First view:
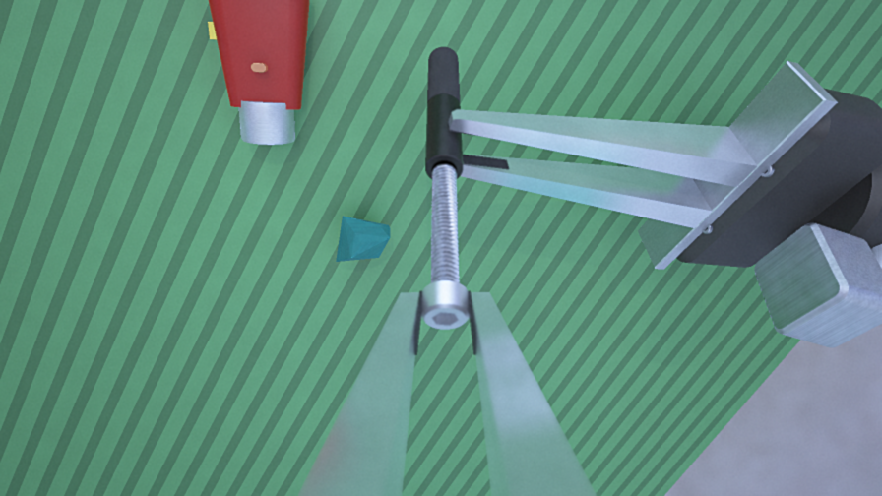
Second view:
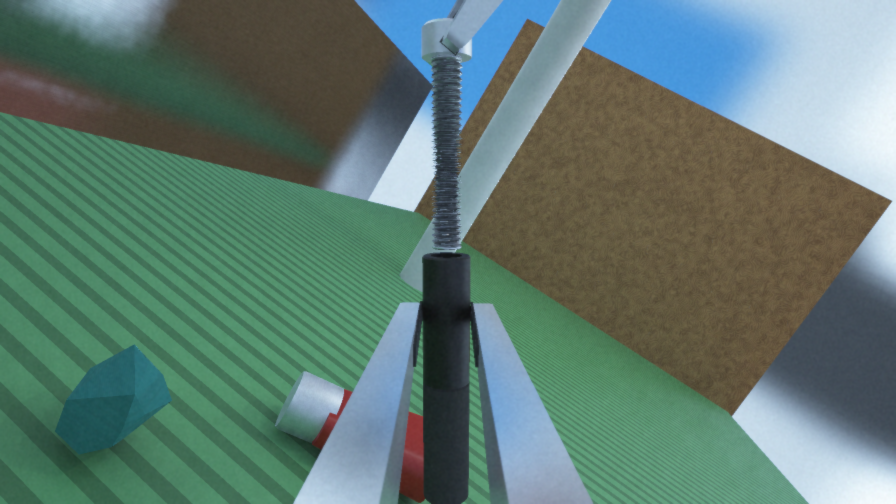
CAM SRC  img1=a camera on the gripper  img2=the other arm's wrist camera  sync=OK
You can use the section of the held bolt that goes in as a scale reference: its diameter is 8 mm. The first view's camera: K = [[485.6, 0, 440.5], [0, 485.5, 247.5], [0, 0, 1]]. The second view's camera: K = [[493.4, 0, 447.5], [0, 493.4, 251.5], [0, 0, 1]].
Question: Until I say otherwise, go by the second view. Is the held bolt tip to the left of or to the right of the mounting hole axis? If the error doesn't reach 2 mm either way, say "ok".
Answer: ok
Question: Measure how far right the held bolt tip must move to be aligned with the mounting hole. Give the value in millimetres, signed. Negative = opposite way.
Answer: -0.1
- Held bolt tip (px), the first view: [444, 173]
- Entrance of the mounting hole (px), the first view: [444, 169]
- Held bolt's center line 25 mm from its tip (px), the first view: [444, 230]
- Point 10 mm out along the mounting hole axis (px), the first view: [444, 190]
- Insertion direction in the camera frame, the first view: [0.00, -0.78, 0.63]
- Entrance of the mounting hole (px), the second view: [446, 255]
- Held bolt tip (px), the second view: [446, 248]
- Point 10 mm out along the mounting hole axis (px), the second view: [446, 217]
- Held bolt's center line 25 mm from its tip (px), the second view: [446, 150]
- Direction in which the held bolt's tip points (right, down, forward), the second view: [0.00, 0.99, 0.14]
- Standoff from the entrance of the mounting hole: 1.9 mm
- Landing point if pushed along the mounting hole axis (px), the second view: [446, 255]
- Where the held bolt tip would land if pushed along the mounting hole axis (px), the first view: [444, 169]
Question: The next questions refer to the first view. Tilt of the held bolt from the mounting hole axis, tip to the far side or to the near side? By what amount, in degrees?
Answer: 0 degrees
